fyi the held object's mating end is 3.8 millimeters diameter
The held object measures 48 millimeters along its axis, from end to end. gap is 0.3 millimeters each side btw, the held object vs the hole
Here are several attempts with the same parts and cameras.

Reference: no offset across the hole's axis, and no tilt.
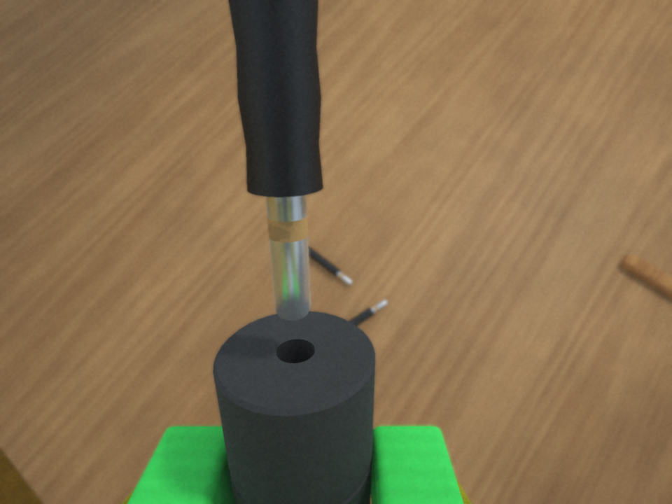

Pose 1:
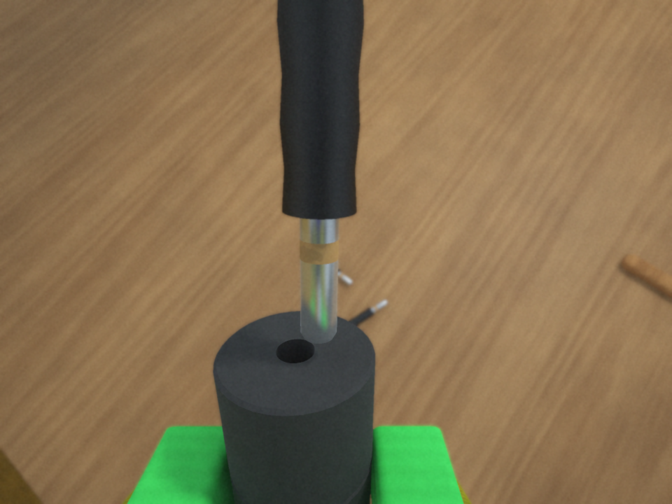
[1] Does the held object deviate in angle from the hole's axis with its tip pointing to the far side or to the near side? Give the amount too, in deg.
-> near side, 4°

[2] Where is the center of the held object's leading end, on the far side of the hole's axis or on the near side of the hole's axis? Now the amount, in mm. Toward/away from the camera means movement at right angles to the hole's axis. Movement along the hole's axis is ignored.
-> near side, 1.5 mm

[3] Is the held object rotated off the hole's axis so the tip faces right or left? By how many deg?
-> left, 2°

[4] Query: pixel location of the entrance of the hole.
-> (295, 350)

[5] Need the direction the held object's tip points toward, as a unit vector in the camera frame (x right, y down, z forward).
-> [-0.02, 0.95, 0.32]

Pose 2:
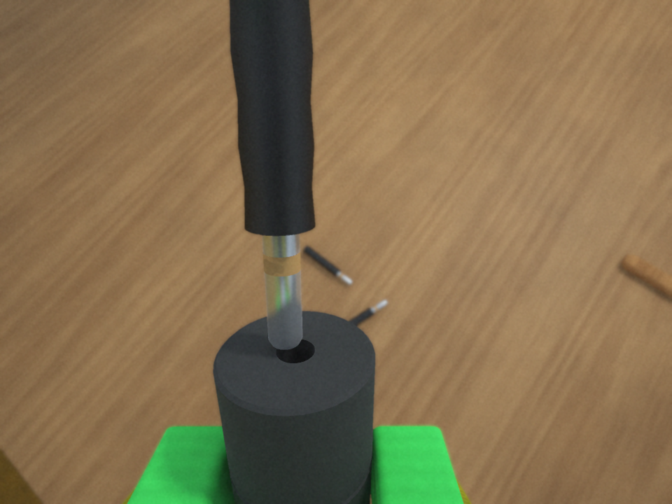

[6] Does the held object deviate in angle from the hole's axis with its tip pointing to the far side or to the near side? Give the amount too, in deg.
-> near side, 3°

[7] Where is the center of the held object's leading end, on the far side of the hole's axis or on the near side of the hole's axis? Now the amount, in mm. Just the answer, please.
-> far side, 0.6 mm

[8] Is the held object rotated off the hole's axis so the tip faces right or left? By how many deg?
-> left, 1°

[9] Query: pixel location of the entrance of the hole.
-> (295, 350)

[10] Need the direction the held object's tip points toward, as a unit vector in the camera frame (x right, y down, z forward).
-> [0.00, 0.94, 0.33]

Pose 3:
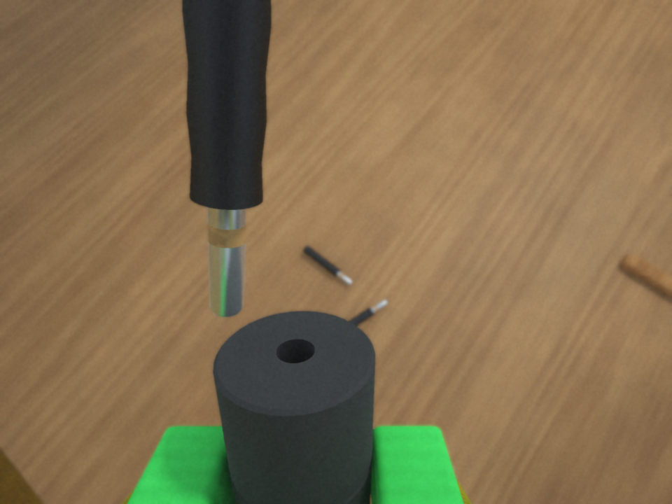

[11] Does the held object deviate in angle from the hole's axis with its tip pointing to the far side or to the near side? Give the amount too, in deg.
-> far side, 5°

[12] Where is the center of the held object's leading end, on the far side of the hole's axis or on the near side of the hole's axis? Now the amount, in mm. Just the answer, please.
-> far side, 4.7 mm

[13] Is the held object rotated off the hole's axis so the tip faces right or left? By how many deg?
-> left, 7°

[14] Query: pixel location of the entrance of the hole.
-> (295, 350)

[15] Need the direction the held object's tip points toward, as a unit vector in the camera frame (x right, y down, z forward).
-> [-0.13, 0.90, 0.43]

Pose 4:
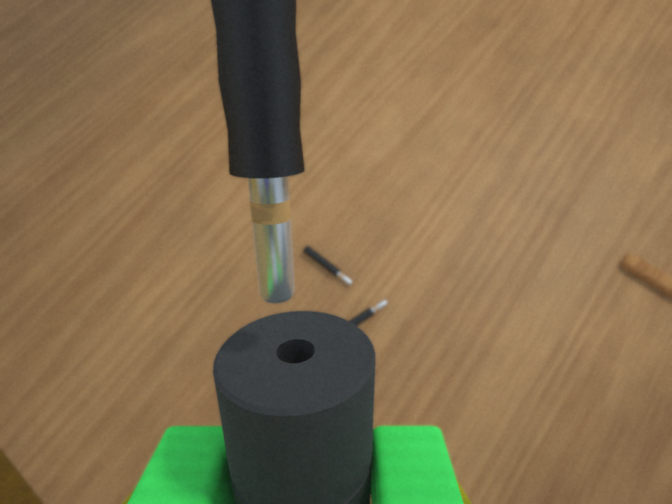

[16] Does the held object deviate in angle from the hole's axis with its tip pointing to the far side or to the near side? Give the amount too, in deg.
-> 0°

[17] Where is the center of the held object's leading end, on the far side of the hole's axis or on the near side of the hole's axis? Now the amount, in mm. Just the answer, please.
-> far side, 1.4 mm

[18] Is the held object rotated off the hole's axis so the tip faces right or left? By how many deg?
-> 0°

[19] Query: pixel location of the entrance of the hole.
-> (295, 350)

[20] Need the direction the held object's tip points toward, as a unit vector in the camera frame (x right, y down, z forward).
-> [0.01, 0.93, 0.38]

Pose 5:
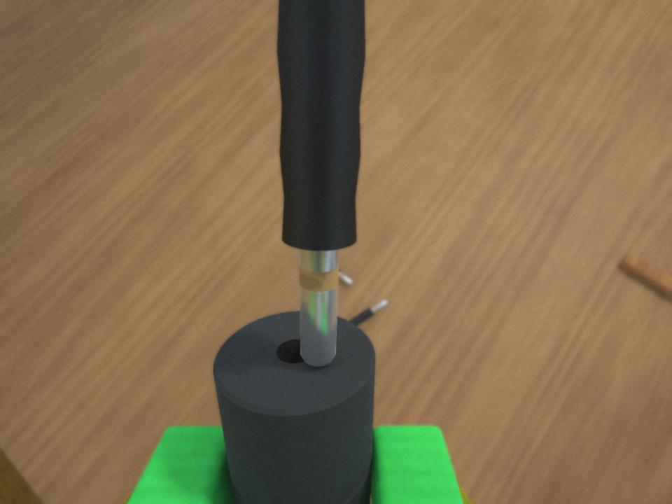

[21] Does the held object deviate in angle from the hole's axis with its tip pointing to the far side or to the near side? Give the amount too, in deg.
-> near side, 1°

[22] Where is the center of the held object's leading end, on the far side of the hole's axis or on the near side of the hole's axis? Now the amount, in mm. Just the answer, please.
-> near side, 2.0 mm

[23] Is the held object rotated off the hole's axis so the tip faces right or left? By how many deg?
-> left, 2°

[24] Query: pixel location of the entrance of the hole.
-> (295, 350)

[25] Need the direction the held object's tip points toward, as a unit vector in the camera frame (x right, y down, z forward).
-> [-0.03, 0.94, 0.35]

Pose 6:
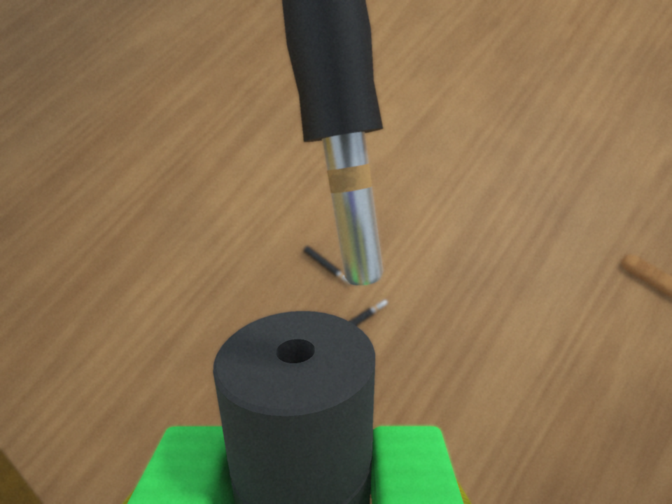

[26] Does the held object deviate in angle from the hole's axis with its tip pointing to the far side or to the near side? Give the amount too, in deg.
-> near side, 8°

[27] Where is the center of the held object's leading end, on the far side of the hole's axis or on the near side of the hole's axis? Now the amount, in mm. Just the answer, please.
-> near side, 2.4 mm

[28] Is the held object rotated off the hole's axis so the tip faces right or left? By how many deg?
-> right, 8°

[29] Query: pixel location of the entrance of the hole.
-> (295, 350)

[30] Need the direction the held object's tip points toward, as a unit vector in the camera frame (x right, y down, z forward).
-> [0.16, 0.96, 0.24]

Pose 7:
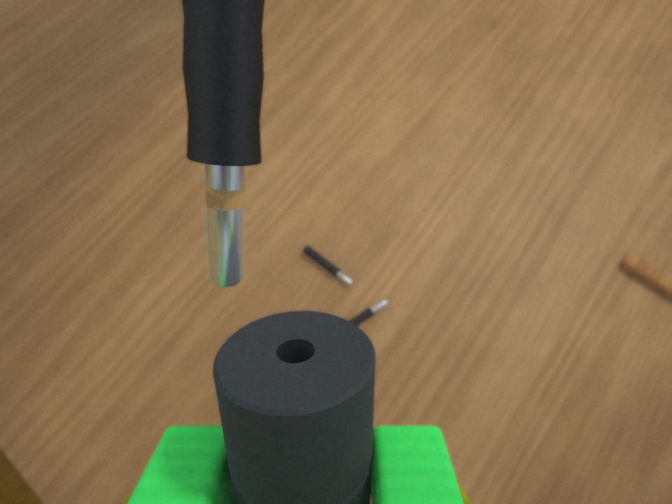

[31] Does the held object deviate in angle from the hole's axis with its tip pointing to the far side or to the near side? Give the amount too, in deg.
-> far side, 2°

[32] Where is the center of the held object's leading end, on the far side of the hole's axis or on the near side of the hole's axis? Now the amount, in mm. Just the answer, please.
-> far side, 4.9 mm

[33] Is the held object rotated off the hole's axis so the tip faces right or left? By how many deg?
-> left, 6°

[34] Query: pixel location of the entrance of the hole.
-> (295, 350)

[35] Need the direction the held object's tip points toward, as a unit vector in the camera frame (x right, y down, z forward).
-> [-0.10, 0.92, 0.38]
